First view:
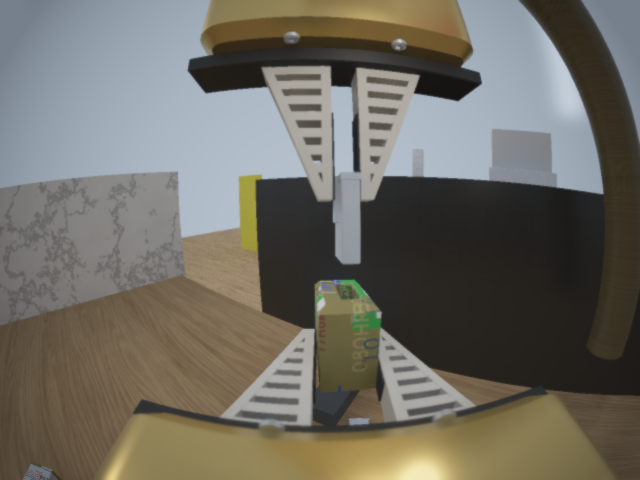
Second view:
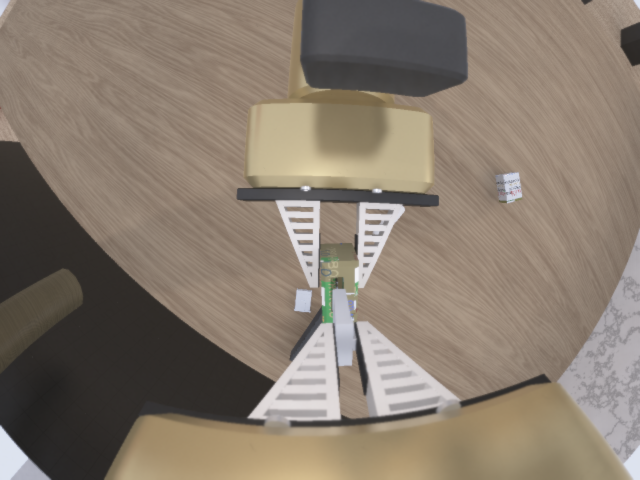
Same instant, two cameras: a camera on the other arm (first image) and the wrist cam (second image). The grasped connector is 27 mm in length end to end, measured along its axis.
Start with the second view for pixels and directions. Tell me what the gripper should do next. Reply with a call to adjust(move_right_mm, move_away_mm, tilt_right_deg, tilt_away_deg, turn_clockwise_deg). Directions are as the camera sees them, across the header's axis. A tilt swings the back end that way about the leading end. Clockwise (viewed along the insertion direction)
adjust(0.0, 0.0, 0, 0, 0)
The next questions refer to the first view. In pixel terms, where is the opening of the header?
(346, 291)
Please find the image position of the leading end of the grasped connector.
(346, 259)
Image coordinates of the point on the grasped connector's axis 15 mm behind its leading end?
(346, 213)
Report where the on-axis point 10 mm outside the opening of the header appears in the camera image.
(346, 261)
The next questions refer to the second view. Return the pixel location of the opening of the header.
(337, 295)
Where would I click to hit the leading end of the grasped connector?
(338, 306)
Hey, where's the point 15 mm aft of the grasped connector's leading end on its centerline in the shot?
(341, 326)
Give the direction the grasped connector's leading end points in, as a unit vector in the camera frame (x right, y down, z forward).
[-0.01, -0.30, 0.96]
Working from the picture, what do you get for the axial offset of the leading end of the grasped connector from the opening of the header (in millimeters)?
10.6
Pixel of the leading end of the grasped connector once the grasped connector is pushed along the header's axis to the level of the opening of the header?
(337, 295)
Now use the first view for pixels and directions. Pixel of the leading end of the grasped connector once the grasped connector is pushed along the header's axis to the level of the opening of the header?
(346, 291)
